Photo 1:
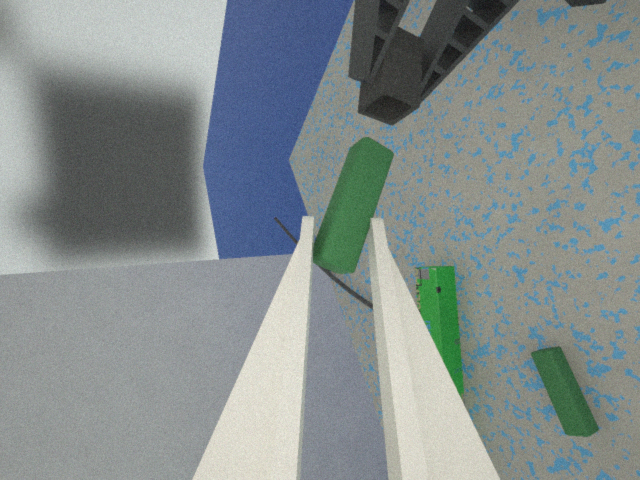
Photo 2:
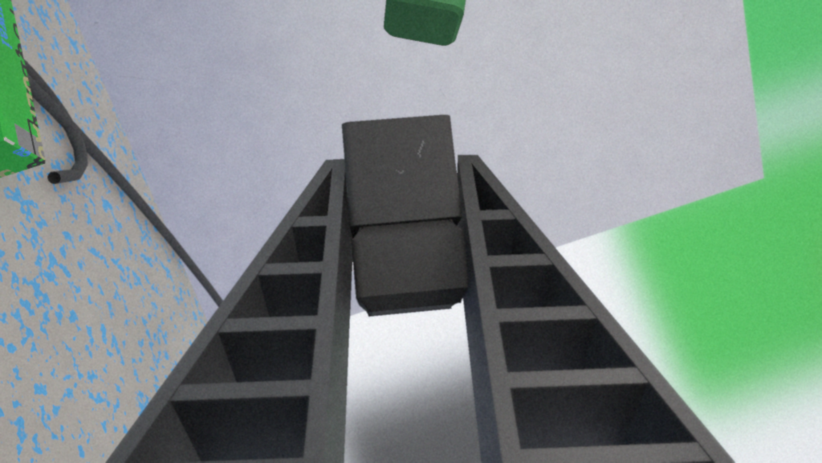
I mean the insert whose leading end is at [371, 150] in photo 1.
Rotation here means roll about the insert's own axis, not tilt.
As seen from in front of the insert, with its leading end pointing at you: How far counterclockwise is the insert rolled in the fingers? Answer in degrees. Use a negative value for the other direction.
24
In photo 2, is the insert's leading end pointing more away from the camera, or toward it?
toward
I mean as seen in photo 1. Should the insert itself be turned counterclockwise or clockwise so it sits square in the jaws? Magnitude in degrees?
24° counterclockwise
